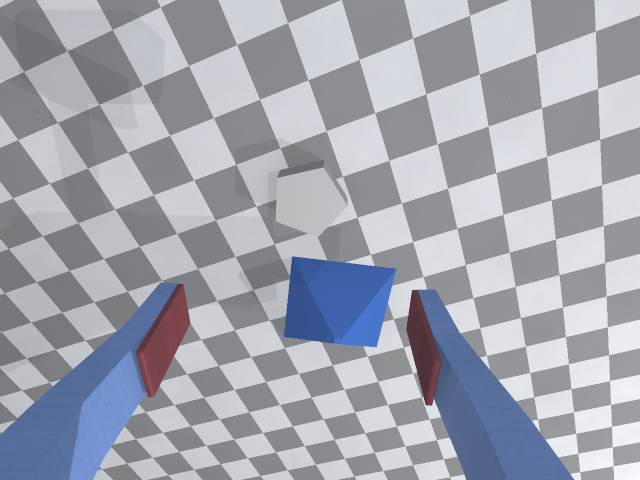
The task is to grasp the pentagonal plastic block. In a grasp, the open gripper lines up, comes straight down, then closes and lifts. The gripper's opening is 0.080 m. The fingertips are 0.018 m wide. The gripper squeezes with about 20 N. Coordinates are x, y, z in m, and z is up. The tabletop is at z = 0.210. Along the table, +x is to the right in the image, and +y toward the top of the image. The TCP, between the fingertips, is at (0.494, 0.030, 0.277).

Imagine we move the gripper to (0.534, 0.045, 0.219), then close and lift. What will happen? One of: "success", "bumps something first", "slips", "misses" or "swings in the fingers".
bumps something first

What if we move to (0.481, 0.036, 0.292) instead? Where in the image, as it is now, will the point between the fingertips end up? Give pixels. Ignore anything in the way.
(254, 319)

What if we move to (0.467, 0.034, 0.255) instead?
(235, 263)

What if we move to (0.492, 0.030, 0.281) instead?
(290, 312)
